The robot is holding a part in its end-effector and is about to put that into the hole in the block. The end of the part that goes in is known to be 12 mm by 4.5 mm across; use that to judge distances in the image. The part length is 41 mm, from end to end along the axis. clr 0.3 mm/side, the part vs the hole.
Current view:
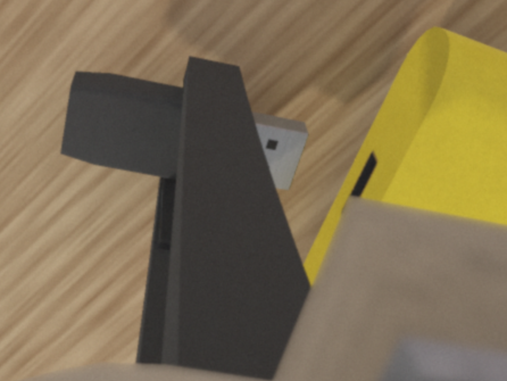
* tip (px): (297, 156)
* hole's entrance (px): (358, 188)
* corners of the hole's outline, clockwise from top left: (372, 151), (377, 163), (345, 226), (341, 212)
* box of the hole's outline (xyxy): [341, 151, 377, 226]
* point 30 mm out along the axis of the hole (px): (195, 128)
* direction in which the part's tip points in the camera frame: [0.98, 0.19, 0.10]
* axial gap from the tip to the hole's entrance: 11.1 mm
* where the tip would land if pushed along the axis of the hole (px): (355, 178)
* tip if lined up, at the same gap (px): (298, 166)
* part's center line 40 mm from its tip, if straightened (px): (84, 77)
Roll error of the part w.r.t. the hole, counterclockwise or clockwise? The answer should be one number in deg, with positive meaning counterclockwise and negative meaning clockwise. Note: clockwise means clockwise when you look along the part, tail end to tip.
-7
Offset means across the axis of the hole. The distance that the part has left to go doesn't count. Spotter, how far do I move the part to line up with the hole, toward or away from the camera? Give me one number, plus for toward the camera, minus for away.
+3.9 mm
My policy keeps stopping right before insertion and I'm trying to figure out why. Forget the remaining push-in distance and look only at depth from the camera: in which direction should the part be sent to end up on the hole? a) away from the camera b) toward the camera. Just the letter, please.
b
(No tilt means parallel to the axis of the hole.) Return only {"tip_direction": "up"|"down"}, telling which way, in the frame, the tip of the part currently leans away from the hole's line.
{"tip_direction": "up"}
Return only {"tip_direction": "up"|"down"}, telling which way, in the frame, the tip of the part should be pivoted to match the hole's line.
{"tip_direction": "down"}
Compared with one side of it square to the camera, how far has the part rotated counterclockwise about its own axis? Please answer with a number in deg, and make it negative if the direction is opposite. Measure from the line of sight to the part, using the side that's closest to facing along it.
-29
